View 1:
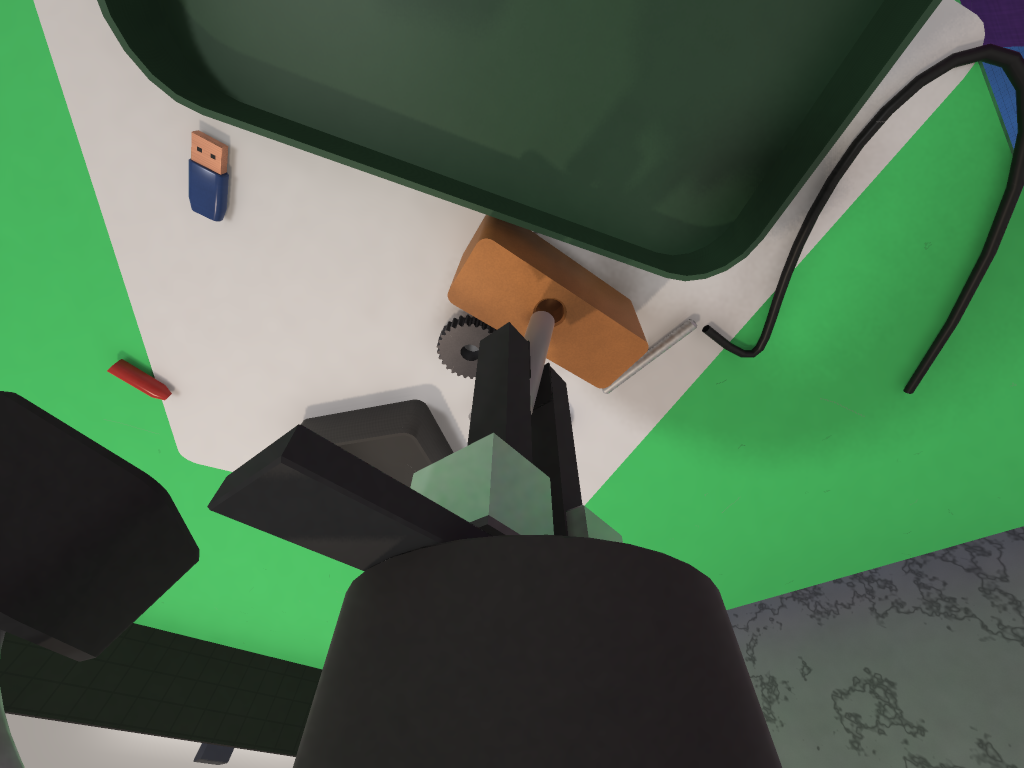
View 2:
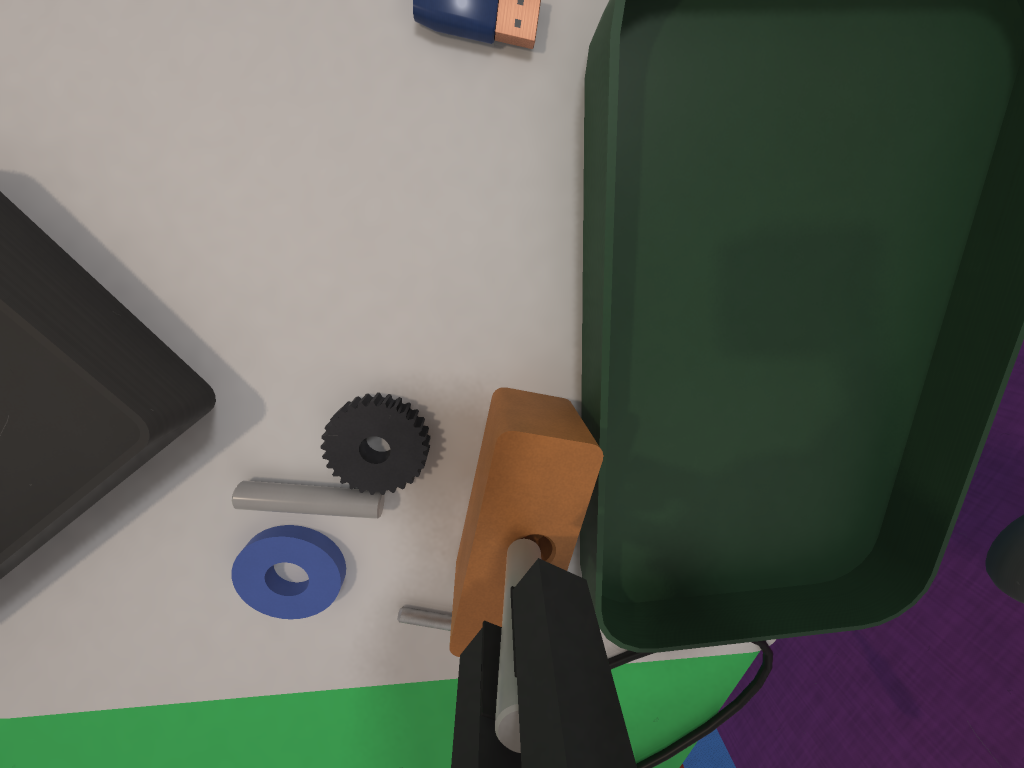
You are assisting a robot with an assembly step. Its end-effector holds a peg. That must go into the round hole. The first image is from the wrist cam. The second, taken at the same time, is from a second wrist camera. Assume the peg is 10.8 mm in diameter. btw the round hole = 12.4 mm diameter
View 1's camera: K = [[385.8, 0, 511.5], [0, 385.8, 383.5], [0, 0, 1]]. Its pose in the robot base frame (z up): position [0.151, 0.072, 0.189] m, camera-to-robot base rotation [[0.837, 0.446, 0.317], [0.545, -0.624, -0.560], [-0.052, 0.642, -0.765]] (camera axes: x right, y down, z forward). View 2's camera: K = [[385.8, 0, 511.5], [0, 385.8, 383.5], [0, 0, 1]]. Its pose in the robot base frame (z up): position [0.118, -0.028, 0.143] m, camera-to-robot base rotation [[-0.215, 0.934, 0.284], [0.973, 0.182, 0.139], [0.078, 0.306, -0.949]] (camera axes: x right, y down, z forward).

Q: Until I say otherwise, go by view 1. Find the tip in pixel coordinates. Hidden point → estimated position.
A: [542, 320]

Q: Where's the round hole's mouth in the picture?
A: [549, 313]

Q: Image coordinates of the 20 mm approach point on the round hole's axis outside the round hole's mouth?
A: [551, 338]

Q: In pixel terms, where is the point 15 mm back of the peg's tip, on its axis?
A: [536, 341]

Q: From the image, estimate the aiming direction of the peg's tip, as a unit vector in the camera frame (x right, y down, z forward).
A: [0.22, -0.67, 0.71]

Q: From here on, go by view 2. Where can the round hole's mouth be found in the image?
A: [534, 552]

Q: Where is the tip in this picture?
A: [523, 553]

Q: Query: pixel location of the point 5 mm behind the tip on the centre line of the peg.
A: [523, 562]

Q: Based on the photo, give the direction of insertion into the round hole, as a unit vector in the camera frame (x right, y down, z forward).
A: [-0.08, -0.31, 0.95]

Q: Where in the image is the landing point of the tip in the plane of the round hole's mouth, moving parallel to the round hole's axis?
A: [523, 548]

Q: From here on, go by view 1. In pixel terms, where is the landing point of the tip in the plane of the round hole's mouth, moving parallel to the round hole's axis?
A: [542, 318]

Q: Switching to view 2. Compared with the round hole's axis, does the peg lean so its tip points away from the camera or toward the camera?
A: away

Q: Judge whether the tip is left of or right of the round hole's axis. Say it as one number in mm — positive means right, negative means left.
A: -3

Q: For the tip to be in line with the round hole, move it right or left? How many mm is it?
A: 3 mm right

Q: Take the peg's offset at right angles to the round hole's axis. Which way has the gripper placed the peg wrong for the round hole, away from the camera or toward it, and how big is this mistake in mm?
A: Toward the camera, 2 mm.

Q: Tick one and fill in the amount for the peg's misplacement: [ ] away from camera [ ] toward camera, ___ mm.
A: Toward camera, 2 mm

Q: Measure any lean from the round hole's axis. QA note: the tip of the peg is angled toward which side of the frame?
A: Right

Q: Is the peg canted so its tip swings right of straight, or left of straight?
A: Right

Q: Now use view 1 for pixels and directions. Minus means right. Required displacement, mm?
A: -3 mm

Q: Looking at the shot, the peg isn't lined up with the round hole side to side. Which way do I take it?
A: Right
